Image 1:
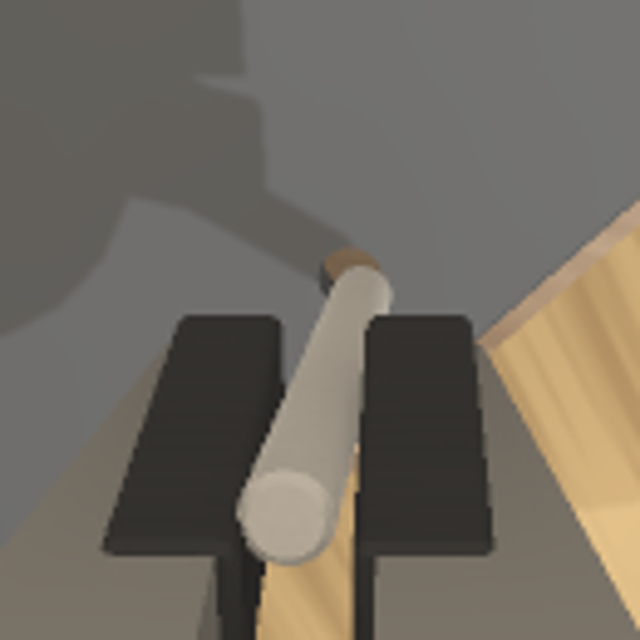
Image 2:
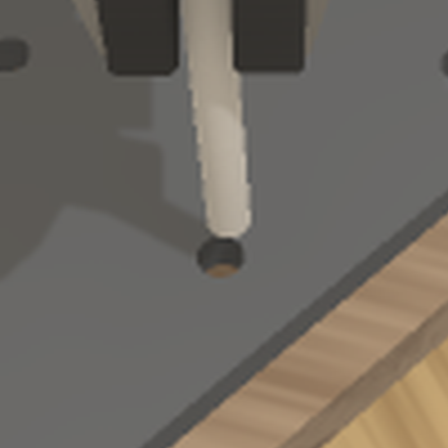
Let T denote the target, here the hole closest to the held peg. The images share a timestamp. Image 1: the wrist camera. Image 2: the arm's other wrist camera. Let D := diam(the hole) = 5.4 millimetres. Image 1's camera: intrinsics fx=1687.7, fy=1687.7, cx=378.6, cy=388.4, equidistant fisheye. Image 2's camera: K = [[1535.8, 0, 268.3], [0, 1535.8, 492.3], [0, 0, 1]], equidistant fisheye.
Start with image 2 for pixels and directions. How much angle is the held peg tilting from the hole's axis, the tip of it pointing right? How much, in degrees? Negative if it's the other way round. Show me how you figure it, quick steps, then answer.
Tip at [229, 223]
30 mm back along its center line: [211, 45]
If it were straight, that would be at [216, 67]
The difference has a component of 3.5 px left
At about 10.68 px/mm, that's 3.5 / 10.68 = 0.3 mm
Its back end leans asin(0.3 / 30) = 1° that way, so its tip points right
Answer: 1
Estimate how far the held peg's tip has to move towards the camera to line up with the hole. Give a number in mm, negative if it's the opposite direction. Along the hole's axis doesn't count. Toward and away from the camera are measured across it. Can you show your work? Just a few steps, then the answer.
Image 2: tip at [229, 223], hole at [220, 256]
Image 1: tip at [361, 294], hole at [350, 279]
Let g be the gap along the axis, d the offset away from image 2's camera, and s the offset to the right in image 2
s ≈ 1.3 mm
In image 2 it looks 3.6 mm out along the axis: 0.47 g + 0.88 d - 0.01 s = 3.6
In image 1 it looks 1.0 mm out along the axis: 0.26 g - 0.93 d - 0.26 s = 1.0
Solving: g = 6.8 mm, d = 0.5 mm
Answer: 0.5
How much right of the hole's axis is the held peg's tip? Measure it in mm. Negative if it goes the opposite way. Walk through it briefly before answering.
Tip at [229, 223], hole at [220, 256]
Gap along the axis ≈ 6.9 mm
Pushed straight in, it lands at [231, 252]
Its miss has a component of 11.3 px right
Scale that way ≈ 8.75 px/mm
Offset = 11.3 / 8.75 = 1.3 mm
Answer: 1.3
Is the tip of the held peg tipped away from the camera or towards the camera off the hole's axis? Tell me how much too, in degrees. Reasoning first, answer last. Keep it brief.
If it were straight, the held peg would be seen about 29° from end-on
It's seen about 34° from end-on
Its back end leans 34 - 29 = 5° away from the camera, so its tip points towards the camera
Answer: Towards, 5 deg
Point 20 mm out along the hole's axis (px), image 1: [337, 349]
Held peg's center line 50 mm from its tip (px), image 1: [303, 469]
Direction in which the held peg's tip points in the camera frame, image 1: [0.05, -0.23, 0.97]
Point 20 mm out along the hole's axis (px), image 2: [212, 166]
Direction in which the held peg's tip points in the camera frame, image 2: [0.04, 0.41, 0.91]
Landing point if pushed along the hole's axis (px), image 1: [365, 272]
